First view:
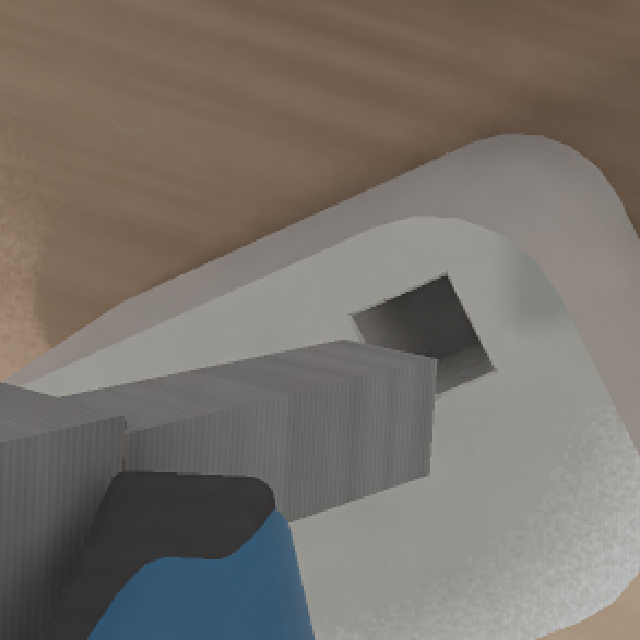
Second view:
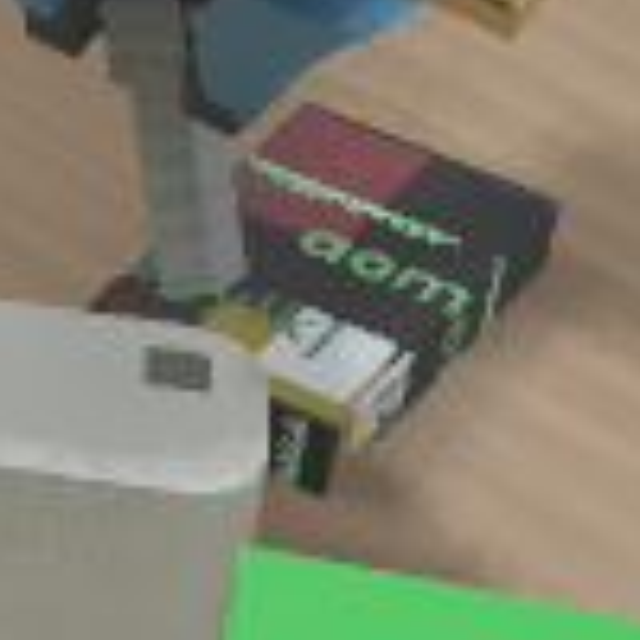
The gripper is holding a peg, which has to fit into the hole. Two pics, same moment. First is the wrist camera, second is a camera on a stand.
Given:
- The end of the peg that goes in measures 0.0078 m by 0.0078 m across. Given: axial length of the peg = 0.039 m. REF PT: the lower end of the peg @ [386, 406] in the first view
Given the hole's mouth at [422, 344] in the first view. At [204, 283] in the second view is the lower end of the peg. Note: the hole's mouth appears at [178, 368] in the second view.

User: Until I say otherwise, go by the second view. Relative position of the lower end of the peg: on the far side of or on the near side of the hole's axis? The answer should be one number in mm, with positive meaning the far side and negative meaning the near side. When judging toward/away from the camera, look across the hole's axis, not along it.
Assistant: -0.1
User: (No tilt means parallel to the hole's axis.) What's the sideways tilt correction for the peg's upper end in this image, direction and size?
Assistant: Right, 18°
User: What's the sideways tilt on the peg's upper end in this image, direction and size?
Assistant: Left, 18°
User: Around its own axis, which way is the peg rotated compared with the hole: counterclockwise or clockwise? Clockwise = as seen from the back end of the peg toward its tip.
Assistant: clockwise
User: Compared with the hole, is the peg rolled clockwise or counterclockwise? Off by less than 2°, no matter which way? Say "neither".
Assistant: clockwise
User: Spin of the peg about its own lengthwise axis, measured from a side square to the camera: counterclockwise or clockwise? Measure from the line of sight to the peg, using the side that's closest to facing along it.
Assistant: clockwise
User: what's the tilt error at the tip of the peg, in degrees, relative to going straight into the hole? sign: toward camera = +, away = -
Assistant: +17°
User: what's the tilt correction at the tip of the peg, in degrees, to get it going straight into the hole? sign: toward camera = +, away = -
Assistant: -17°
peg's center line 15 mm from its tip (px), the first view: [225, 449]
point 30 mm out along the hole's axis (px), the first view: [290, 510]
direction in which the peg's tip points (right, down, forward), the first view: [0.48, -0.06, 0.87]
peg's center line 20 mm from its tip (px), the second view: [181, 131]
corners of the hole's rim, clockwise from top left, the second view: [147, 345], [212, 354], [211, 392], [145, 383]
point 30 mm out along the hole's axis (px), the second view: [215, 174]
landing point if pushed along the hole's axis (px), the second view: [187, 370]
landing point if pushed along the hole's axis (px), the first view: [436, 341]
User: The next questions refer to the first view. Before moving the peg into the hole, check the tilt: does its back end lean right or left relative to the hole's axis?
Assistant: left
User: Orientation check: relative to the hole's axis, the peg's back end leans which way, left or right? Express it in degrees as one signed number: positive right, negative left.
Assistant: -22
